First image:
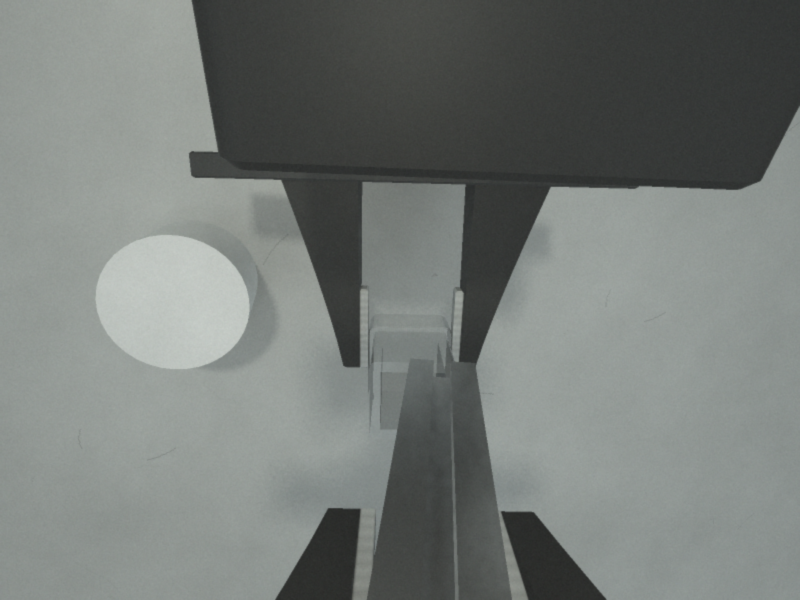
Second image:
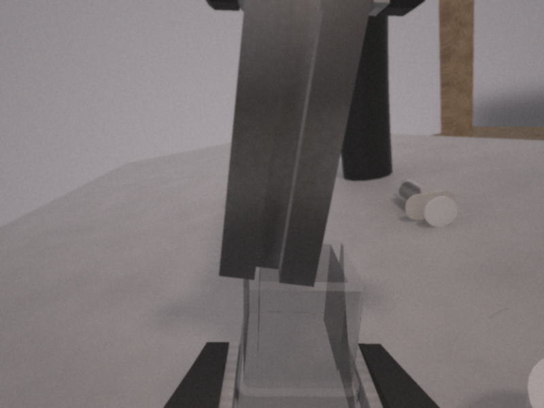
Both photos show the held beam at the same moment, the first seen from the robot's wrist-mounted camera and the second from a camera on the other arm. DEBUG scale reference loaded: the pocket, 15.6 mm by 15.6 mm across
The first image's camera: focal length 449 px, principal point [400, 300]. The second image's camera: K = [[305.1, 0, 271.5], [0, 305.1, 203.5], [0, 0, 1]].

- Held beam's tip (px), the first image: [440, 390]
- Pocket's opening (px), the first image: [412, 401]
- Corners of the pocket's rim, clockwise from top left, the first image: [380, 372], [445, 373], [442, 430], [379, 429]
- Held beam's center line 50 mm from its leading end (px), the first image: [437, 573]
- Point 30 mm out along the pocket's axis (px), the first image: [418, 484]
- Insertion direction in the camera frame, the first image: [-0.01, -0.28, 0.96]
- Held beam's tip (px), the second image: [267, 259]
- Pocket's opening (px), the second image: [299, 260]
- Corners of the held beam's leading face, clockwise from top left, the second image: [230, 237], [303, 246], [313, 287], [218, 276]
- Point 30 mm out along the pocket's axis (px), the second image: [308, 100]
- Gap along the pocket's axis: 3 mm
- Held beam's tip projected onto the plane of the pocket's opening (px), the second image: [266, 272]
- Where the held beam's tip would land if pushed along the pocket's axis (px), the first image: [439, 384]
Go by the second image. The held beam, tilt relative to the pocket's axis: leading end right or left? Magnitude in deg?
Left, 6°
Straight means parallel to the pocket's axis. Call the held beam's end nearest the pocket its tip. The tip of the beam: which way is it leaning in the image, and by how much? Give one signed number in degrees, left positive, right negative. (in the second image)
6°
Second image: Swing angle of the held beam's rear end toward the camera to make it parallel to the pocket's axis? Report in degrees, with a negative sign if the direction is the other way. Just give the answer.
1
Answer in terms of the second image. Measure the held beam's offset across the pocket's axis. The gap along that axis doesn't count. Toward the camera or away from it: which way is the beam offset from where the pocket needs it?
Toward
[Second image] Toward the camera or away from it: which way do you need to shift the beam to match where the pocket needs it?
Away
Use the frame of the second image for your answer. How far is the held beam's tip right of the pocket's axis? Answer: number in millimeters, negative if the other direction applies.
-6
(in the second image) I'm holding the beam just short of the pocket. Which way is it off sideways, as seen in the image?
Left.
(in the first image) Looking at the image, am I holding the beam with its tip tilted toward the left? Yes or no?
No
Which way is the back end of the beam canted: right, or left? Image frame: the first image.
It's canted left.
